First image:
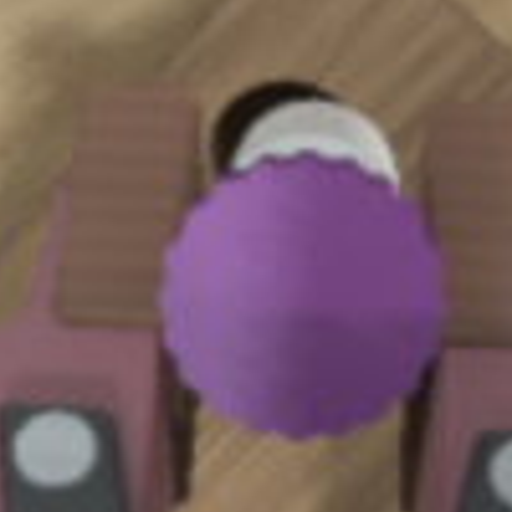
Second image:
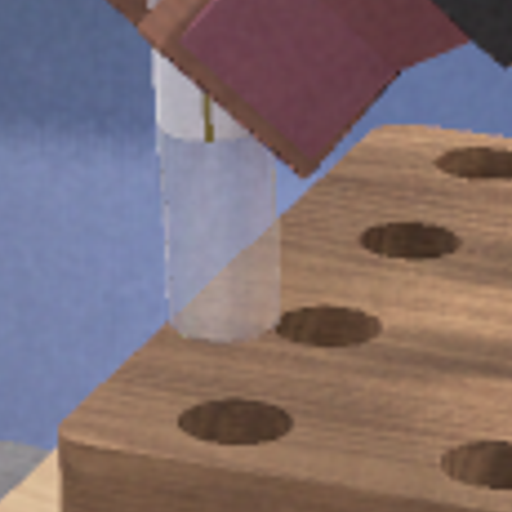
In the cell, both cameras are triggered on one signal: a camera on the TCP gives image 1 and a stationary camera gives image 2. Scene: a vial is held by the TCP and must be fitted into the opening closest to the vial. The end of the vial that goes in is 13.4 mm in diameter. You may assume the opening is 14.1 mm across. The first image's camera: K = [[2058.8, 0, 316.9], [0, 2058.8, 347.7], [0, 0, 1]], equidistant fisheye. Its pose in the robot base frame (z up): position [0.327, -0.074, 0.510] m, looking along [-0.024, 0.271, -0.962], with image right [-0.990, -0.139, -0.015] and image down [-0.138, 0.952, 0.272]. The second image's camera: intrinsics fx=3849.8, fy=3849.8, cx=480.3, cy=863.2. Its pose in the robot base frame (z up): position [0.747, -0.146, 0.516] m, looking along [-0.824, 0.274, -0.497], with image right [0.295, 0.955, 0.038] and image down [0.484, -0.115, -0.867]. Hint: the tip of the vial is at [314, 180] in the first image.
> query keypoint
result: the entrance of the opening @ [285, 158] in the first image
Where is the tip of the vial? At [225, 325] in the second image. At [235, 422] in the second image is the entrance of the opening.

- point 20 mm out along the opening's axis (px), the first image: [278, 204]
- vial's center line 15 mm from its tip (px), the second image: [219, 207]
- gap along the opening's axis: 1.2 cm
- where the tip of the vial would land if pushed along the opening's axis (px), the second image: [225, 414]
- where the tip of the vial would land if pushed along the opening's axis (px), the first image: [316, 155]

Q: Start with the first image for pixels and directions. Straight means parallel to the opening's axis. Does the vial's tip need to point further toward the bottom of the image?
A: No

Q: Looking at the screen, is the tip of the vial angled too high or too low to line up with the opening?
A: Too low

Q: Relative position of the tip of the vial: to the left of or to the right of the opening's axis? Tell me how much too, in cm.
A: 0.3 cm right

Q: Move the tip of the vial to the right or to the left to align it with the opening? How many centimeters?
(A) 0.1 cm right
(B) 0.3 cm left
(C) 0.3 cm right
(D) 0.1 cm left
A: B
